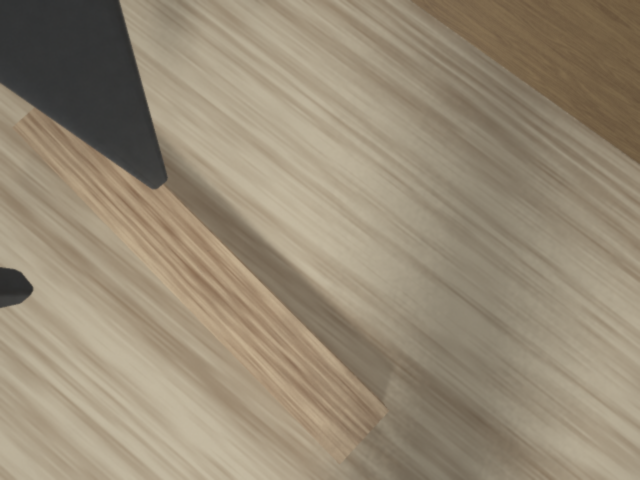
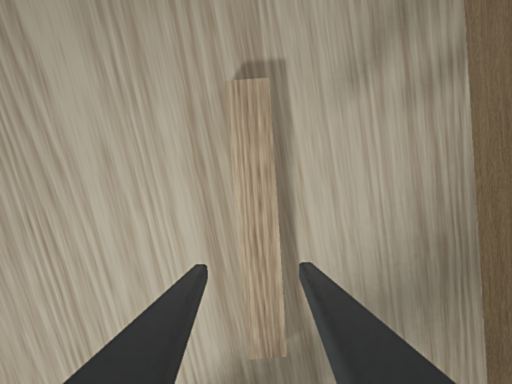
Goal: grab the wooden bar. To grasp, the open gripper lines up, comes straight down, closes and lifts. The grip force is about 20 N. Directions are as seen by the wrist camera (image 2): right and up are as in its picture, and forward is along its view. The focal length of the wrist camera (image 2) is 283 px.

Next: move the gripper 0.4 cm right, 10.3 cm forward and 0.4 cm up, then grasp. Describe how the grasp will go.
It's held firmly, and lifts cleanly.

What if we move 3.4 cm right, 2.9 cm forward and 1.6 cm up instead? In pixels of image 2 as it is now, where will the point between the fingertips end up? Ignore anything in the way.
[309, 231]

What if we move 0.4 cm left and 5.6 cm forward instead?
[249, 249]

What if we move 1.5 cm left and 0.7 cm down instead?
[223, 285]

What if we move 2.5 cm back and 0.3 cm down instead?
[252, 295]

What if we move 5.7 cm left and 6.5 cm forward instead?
[176, 246]

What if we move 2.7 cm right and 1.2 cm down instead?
[306, 294]

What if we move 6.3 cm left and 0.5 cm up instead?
[127, 261]

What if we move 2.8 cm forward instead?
[253, 258]
